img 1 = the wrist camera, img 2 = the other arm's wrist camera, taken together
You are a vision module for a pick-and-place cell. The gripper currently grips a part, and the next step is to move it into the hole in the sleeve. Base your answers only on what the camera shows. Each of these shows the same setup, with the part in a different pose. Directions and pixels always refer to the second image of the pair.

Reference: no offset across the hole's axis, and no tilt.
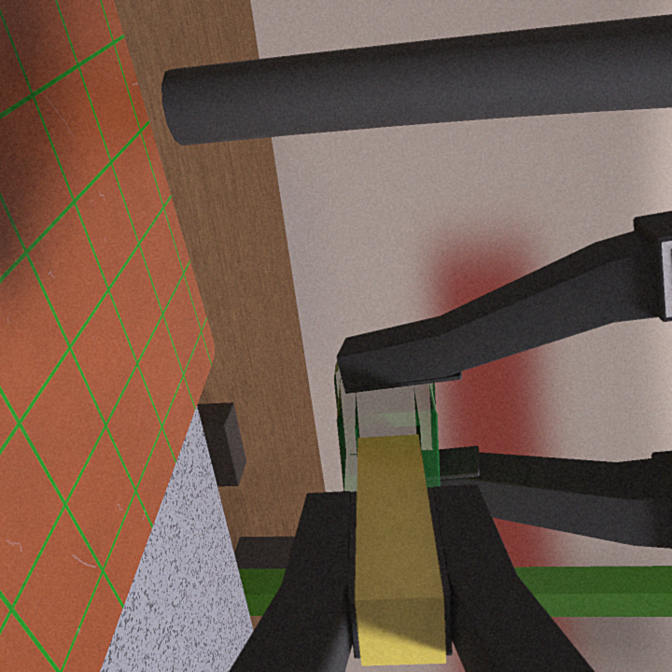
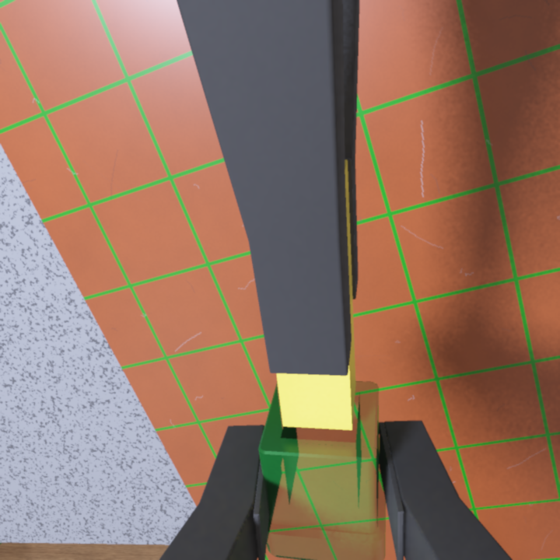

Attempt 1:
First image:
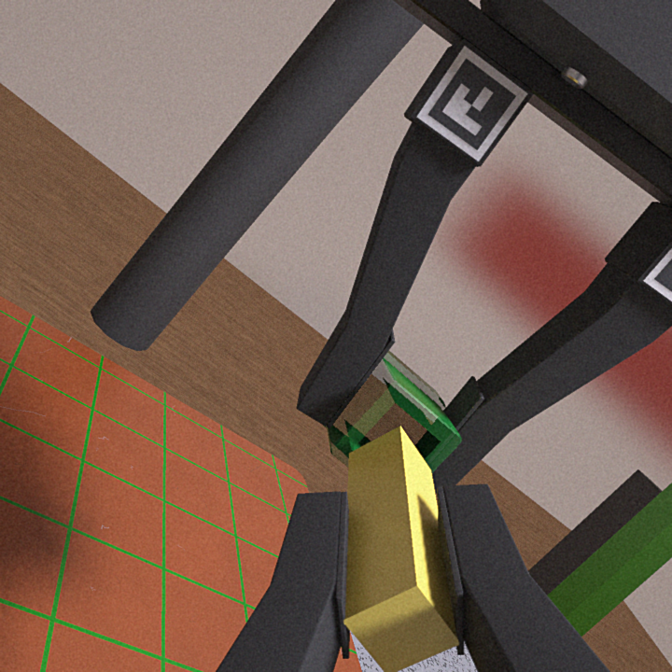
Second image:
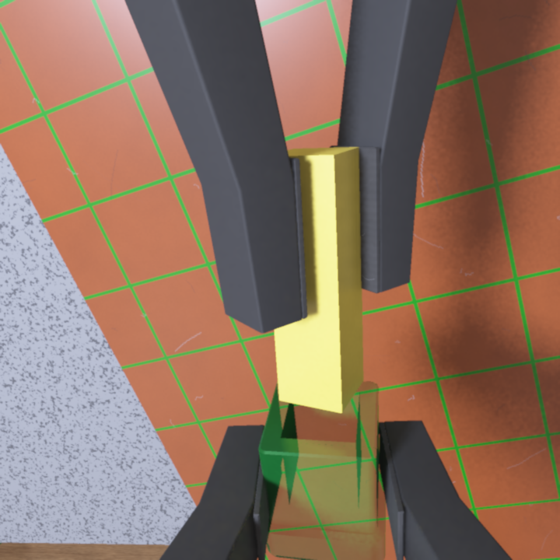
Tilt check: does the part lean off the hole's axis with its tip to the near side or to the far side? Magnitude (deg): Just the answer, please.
Near side, 10°
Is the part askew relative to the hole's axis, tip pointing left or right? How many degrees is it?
Left, 2°
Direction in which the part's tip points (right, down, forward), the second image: [0.06, 0.95, 0.31]
